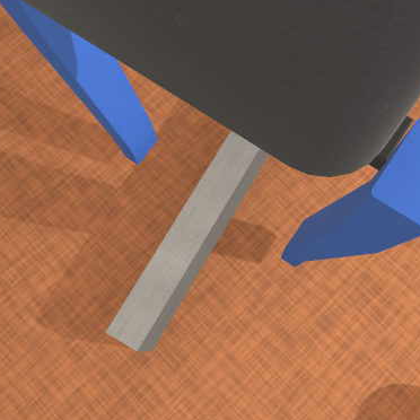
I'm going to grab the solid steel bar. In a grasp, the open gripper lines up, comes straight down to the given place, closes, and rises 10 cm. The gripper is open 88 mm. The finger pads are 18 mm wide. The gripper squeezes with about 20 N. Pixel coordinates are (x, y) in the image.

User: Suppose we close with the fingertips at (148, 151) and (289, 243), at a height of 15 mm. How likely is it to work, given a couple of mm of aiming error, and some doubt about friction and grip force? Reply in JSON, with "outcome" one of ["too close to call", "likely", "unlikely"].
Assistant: {"outcome": "likely"}
